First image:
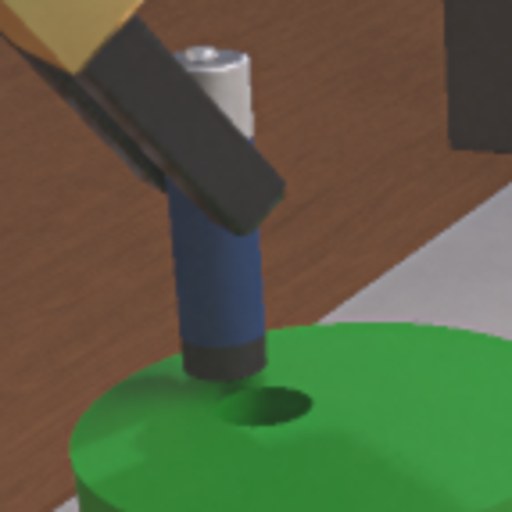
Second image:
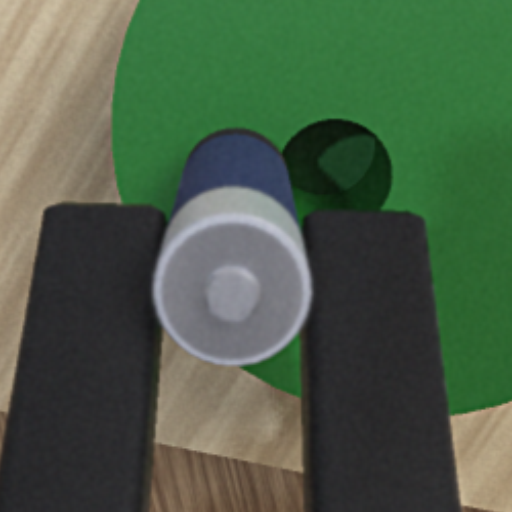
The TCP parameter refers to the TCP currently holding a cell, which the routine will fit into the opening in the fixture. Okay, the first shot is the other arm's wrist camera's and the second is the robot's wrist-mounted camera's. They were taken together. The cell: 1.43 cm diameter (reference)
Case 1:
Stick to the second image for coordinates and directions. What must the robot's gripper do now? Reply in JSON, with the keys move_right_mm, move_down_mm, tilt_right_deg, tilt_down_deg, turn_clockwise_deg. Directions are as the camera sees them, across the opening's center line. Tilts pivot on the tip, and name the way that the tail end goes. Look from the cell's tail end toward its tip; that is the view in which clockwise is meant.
{"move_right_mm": 13.6, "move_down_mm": 0.1, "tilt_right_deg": 0, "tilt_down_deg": 2, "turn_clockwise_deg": 0}
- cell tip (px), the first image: [225, 366]
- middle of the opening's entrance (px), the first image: [264, 406]
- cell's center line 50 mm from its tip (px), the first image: [201, 58]
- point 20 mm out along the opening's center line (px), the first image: [252, 288]
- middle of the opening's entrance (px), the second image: [334, 176]
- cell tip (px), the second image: [235, 179]
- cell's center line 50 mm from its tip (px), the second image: [232, 291]
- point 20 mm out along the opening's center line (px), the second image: [348, 215]
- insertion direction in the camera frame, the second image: [0.01, -0.17, 0.99]
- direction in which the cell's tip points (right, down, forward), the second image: [0.01, -0.14, 0.99]
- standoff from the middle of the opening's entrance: 2.5 mm
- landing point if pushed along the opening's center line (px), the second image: [235, 174]
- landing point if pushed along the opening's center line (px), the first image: [227, 380]

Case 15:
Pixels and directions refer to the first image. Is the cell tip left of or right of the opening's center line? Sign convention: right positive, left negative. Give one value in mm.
-5.7

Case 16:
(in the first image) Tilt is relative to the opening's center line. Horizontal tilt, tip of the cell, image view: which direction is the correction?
Right

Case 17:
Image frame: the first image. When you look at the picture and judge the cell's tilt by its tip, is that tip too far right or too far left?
The tip is too far left.

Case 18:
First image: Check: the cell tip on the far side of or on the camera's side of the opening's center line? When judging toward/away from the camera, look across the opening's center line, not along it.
far side

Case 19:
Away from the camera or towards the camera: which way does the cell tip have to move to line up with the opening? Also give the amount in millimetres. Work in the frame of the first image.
towards, 12.4 mm
